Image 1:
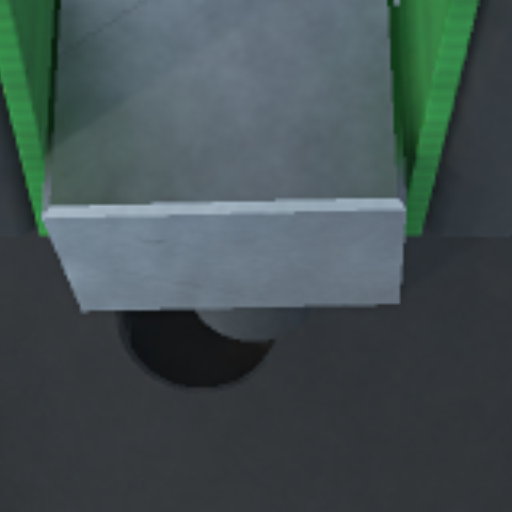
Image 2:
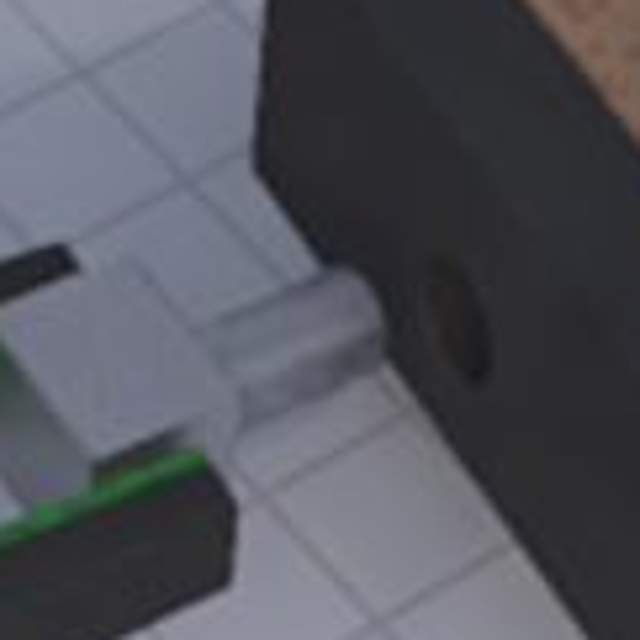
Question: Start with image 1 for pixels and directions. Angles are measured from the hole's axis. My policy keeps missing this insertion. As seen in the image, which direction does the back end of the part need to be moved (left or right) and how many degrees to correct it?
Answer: Right, 4 degrees
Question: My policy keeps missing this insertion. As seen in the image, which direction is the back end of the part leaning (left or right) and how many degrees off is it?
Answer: Left, 4 degrees
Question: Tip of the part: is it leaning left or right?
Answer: Right.
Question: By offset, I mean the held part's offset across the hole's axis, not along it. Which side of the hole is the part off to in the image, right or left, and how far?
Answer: Right, 4 mm
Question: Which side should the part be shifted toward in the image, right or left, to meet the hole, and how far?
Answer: Left, 4 mm
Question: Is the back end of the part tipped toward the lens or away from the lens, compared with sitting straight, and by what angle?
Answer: Toward the lens, 2°
